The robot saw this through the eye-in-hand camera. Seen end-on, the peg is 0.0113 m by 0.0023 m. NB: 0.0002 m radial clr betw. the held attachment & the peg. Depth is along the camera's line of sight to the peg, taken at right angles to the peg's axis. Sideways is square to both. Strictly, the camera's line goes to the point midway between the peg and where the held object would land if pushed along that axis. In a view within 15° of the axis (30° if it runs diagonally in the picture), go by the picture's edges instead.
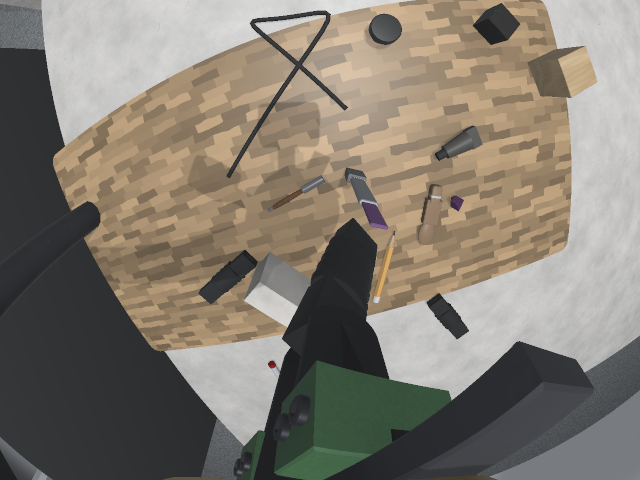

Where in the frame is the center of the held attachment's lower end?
(357, 238)
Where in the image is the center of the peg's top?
(379, 226)
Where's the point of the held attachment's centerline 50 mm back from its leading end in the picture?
(342, 285)
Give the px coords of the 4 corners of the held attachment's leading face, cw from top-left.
(336, 230), (353, 217), (378, 245), (361, 258)
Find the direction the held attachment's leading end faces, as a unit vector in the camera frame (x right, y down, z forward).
[0.24, -0.37, 0.90]
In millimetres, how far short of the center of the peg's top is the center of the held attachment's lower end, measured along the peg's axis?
6.1 mm
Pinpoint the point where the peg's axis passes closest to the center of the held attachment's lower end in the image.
(381, 230)
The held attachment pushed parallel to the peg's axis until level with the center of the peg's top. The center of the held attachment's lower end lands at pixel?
(356, 233)
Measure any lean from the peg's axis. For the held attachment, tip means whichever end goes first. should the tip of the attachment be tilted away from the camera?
no
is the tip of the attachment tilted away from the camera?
yes
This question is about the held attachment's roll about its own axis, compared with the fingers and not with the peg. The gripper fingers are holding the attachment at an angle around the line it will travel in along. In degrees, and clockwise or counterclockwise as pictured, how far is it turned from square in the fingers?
21 degrees, clockwise
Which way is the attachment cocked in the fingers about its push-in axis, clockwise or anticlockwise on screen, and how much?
clockwise, 21°
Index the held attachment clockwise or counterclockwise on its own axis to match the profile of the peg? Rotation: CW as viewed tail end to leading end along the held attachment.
counterclockwise
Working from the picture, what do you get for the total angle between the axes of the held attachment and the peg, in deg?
13°
